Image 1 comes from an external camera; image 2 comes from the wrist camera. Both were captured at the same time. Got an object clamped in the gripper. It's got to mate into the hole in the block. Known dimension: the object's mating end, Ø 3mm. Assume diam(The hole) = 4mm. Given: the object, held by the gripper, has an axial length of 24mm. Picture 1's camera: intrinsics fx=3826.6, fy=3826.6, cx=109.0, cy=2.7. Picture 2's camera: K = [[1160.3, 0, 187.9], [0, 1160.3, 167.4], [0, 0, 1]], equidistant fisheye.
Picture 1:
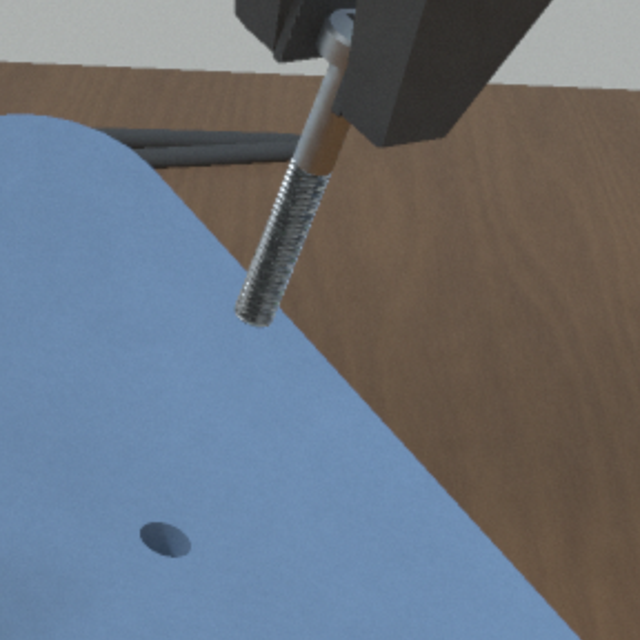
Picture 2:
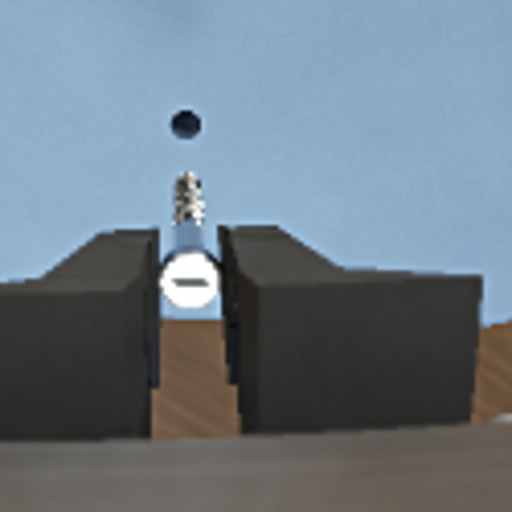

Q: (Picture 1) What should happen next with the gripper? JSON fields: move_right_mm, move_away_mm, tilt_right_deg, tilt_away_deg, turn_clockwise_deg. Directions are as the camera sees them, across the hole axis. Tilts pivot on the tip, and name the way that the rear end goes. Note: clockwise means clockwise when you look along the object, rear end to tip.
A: {"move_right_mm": 0.0, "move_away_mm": 0.0, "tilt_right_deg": 0, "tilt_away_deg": 0, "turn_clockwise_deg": 0}
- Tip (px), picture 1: (252, 315)
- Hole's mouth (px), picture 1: (165, 539)
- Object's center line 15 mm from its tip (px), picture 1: (321, 142)
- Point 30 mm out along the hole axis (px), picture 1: (294, 207)
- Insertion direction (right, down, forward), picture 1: [-0.29, 0.84, 0.47]
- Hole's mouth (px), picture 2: (185, 125)
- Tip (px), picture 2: (187, 184)
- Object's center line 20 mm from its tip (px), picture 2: (189, 262)
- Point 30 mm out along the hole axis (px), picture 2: (188, 217)
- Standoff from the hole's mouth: 21 mm
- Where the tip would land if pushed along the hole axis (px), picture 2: (185, 125)
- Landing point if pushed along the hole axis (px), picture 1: (166, 539)
